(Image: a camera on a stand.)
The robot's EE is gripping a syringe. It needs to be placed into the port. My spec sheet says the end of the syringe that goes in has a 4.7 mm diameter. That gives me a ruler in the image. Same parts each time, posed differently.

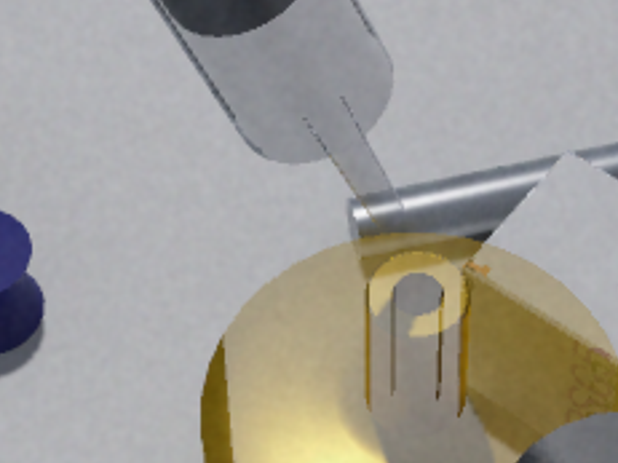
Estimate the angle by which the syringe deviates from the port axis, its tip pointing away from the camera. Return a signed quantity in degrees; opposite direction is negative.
1.8
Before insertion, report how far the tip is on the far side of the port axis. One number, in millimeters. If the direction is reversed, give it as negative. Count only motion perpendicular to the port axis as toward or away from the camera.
2.8
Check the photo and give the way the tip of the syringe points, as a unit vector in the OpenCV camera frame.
[0.31, 0.59, 0.74]
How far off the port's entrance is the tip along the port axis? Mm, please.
11.9 mm

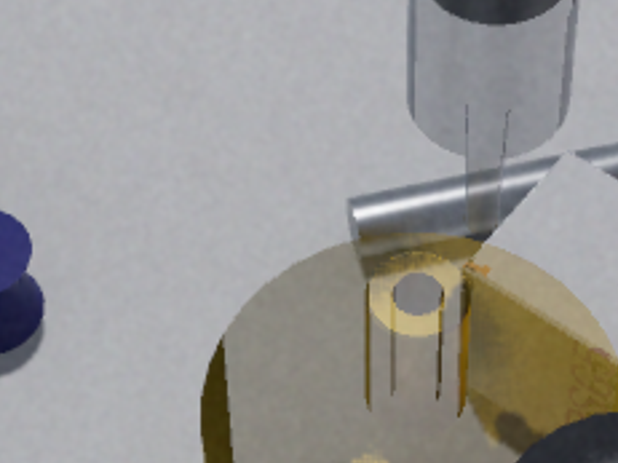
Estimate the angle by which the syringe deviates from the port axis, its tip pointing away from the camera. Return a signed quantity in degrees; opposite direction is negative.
0.0
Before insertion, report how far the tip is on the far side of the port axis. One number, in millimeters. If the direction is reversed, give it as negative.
7.4
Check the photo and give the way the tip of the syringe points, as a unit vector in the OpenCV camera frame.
[-0.02, 0.64, 0.77]
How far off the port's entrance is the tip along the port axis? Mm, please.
4.3 mm

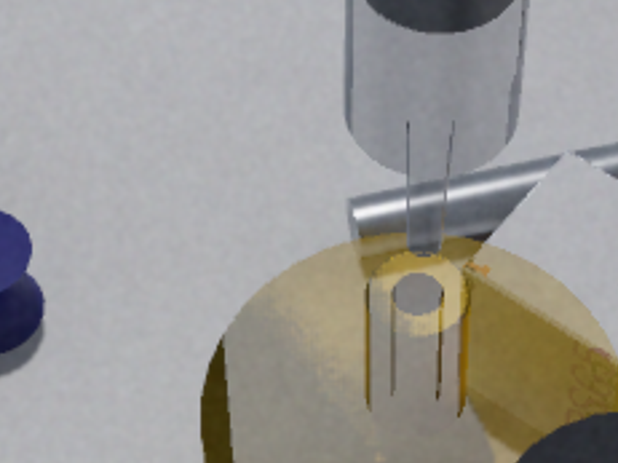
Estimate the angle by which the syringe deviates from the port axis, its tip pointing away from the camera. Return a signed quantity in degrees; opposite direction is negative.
-0.2
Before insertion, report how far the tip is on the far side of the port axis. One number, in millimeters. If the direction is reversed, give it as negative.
-5.1
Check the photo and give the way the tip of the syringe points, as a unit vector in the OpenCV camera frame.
[-0.03, 0.65, 0.76]
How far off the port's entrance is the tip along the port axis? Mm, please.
17.6 mm
